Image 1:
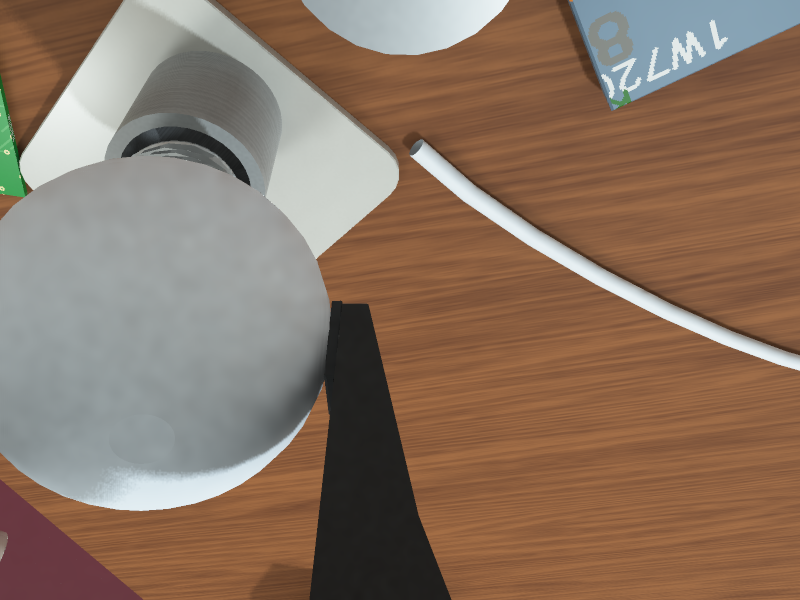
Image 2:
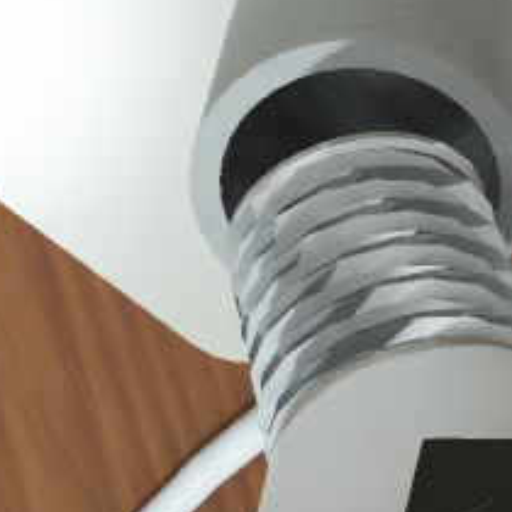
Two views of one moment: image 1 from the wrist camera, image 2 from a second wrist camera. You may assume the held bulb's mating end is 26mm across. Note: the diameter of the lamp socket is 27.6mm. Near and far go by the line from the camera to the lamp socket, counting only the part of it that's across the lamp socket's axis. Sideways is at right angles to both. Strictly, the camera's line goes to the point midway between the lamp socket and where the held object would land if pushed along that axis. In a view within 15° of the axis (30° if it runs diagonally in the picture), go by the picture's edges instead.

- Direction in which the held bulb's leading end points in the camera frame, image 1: [-0.23, -0.46, 0.86]

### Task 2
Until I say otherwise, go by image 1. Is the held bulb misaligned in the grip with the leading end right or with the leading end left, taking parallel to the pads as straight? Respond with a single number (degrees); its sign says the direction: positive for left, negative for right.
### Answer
+13

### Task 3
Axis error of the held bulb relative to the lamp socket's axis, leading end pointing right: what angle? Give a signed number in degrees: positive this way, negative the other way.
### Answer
-4

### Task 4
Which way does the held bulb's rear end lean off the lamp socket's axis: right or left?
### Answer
Right
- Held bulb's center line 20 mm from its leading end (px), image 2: (404, 389)
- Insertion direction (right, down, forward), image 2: [-0.02, -0.48, 0.88]
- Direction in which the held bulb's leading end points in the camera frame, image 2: [-0.28, -0.65, 0.70]
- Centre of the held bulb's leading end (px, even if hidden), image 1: (180, 199)
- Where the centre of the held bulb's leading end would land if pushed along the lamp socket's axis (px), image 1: (186, 184)
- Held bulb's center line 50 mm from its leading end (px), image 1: (162, 313)
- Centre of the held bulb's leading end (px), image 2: (356, 221)
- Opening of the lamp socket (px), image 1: (186, 184)
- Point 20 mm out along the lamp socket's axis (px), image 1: (162, 243)

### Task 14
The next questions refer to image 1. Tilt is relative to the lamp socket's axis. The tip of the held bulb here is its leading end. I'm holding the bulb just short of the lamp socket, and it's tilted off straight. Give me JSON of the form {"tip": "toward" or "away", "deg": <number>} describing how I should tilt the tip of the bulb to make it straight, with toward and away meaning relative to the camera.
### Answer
{"tip": "toward", "deg": 20}

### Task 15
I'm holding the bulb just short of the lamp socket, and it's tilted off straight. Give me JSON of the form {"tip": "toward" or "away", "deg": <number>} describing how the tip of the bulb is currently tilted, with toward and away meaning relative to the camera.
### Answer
{"tip": "away", "deg": 20}
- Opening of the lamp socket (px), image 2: (360, 190)
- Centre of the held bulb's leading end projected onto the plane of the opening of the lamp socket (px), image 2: (360, 190)

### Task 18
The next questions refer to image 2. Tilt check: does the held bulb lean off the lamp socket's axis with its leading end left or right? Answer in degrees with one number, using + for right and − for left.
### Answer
-17

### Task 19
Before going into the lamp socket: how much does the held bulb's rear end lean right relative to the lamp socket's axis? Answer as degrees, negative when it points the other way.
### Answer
+17
